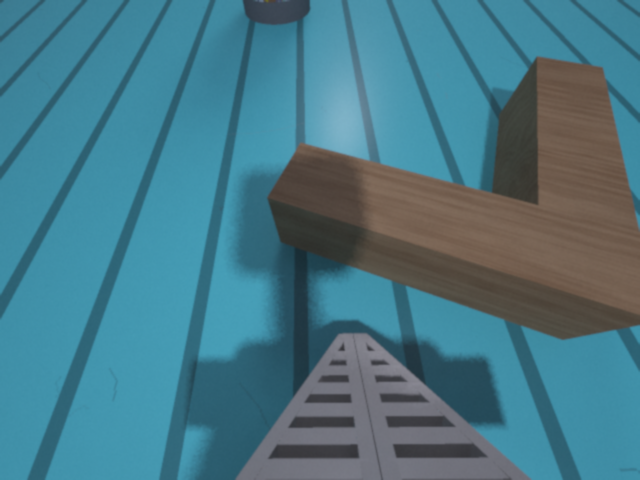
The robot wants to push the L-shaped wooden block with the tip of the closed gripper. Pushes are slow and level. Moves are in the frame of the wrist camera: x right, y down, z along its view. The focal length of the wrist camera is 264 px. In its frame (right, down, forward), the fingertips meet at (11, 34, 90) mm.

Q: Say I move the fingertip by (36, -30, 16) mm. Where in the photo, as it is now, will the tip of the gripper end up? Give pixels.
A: (436, 249)

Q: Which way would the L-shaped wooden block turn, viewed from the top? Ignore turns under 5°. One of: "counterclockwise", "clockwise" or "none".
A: none
